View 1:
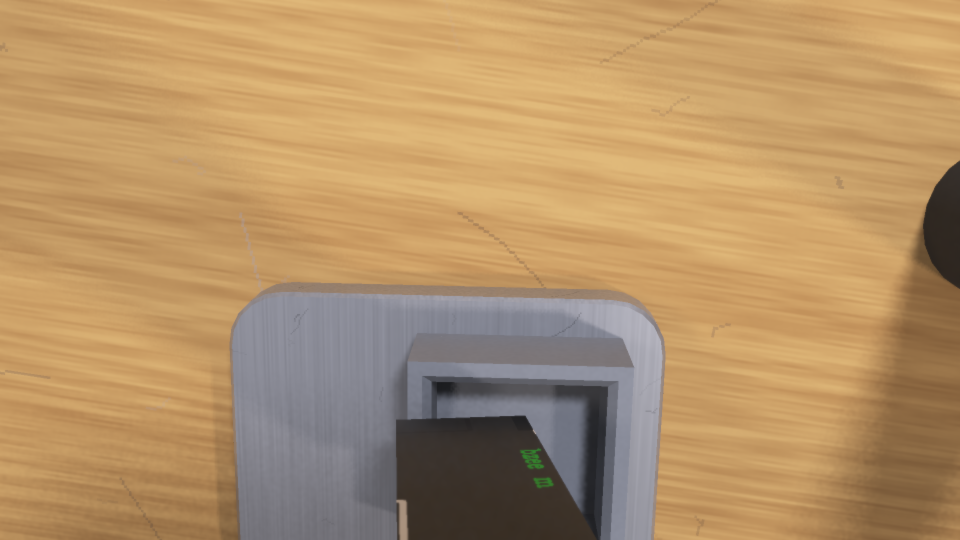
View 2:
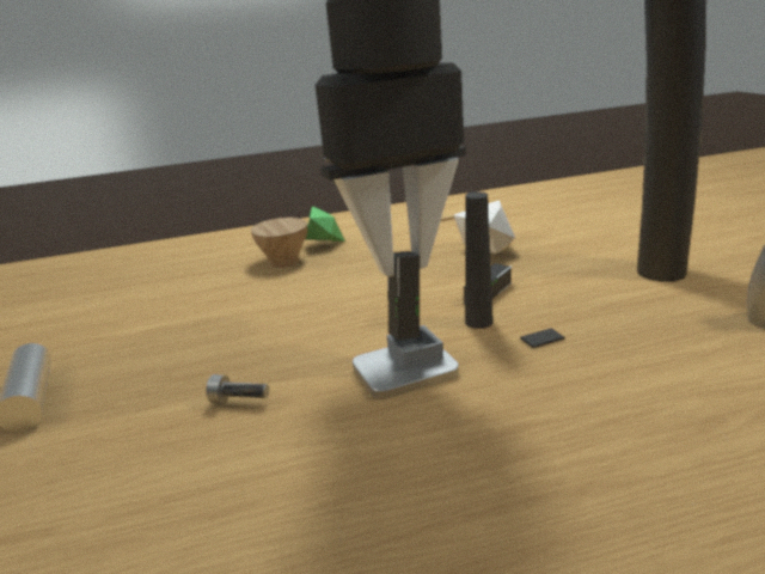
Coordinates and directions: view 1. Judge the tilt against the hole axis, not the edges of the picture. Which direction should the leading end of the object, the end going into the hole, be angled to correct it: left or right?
right
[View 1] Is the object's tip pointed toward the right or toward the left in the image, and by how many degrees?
Toward the left, 7°
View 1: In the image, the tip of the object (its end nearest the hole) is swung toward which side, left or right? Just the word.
left
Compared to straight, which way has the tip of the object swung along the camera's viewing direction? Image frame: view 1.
Away from the camera
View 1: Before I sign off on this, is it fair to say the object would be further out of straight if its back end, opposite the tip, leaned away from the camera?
No
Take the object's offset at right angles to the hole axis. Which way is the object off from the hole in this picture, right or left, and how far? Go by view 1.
Left, 7 mm
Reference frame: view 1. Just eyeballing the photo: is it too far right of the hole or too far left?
It's too far left.
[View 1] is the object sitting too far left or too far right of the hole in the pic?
too far left
